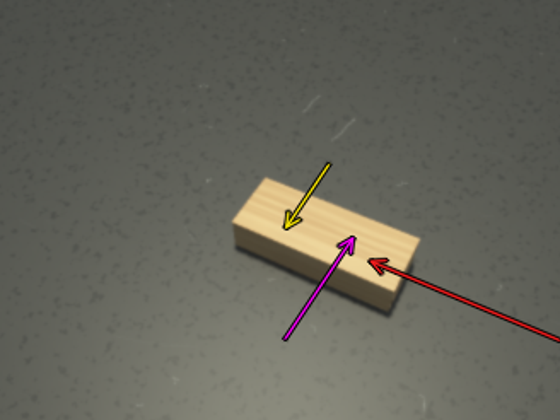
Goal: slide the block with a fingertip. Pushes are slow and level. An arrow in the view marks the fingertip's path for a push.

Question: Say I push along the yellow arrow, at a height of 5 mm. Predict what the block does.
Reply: It slides, and turns counterclockwise by about 40° (seen from above).
